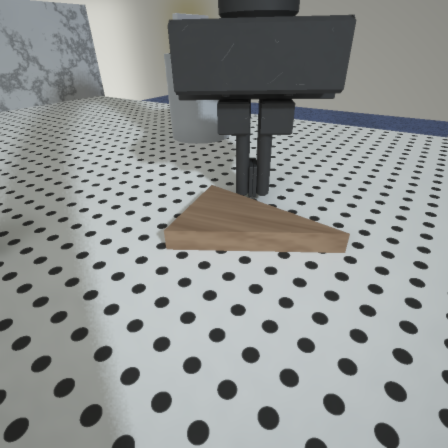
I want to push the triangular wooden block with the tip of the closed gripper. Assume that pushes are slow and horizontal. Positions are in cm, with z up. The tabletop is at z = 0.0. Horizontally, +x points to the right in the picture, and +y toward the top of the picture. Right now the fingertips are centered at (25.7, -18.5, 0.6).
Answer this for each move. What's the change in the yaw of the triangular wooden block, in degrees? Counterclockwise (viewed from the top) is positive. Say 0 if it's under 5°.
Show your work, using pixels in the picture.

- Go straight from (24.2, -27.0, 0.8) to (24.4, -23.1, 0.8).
Center of mass: (237, 222)
Path: (235, 266) to (236, 223)
The line of the push goes through the center of mass.
That leaves almost no lever to turn it.
Answer: 0
